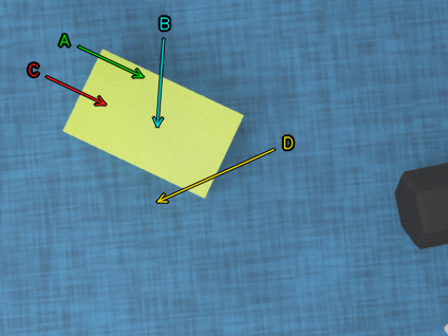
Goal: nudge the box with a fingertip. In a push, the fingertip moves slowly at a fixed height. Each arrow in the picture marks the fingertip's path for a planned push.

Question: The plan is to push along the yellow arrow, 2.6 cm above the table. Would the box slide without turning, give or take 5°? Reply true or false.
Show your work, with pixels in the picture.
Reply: The push goes from [274, 149] to [158, 201].
In the picture, it goes mostly left.
The center of mass is at [155, 125].
The push's line passes below the center of mass.
Pushing left, below the center of mass, turns it clockwise.
Answer: false
